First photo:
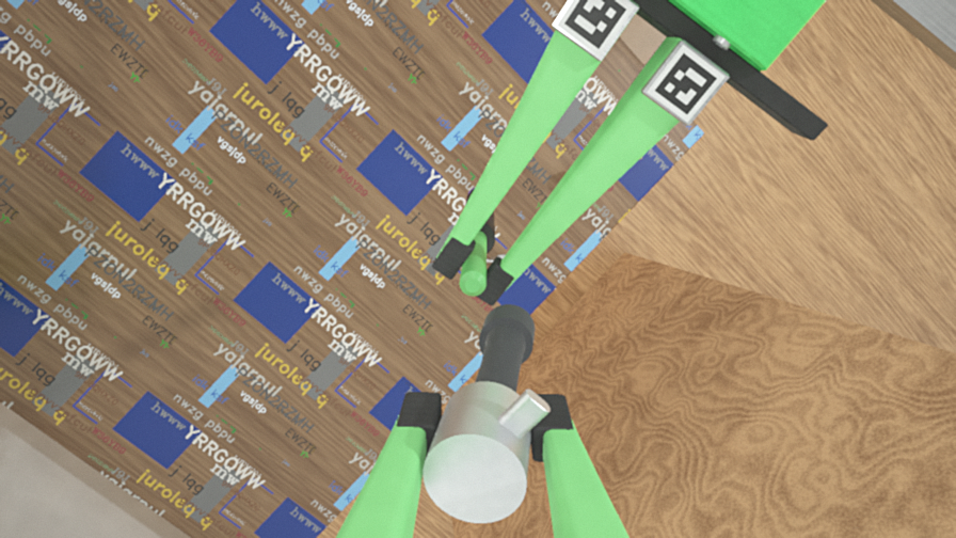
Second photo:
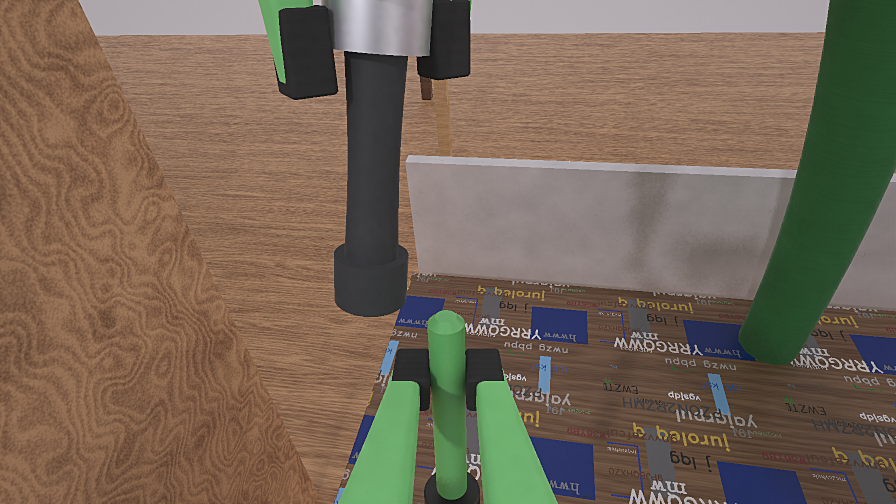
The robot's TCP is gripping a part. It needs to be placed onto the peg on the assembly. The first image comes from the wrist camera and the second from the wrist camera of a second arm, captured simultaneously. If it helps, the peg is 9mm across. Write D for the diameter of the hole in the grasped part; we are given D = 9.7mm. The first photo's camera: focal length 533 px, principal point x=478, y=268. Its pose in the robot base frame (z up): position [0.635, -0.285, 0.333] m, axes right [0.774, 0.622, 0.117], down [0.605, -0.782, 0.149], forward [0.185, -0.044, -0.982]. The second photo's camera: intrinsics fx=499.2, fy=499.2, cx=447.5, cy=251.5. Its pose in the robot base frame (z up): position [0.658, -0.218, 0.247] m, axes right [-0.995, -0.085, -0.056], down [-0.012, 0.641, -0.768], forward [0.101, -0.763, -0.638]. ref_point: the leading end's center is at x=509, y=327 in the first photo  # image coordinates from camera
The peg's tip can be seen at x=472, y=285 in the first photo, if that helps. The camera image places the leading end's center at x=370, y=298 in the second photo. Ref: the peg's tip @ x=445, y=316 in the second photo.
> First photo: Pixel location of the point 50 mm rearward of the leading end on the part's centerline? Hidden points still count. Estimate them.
x=491, y=406
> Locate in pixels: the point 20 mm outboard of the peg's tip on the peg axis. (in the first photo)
x=470, y=307
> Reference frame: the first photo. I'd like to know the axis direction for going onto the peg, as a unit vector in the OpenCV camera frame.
[0.02, -0.30, 0.95]
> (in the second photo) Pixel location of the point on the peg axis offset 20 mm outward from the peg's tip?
x=443, y=240
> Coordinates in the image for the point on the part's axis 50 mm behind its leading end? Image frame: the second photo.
x=375, y=84
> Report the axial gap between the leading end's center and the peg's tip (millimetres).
2.1 mm
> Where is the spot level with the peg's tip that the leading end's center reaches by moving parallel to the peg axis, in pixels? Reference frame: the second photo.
x=371, y=306
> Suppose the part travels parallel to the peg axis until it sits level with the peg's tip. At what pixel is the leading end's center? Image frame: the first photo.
x=509, y=325
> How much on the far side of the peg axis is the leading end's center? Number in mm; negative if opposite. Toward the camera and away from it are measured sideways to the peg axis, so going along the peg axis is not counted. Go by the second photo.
+7.0
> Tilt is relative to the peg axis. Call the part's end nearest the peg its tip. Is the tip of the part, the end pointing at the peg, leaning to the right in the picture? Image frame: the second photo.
No
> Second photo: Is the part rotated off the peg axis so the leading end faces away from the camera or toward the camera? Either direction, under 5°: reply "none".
none
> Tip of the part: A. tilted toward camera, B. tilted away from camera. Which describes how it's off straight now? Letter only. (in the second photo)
A
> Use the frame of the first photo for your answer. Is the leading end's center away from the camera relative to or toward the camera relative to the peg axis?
Away
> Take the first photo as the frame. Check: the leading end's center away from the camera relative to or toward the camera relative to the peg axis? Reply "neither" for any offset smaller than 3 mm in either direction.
Away
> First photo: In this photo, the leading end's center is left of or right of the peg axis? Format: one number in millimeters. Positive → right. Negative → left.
+12.2
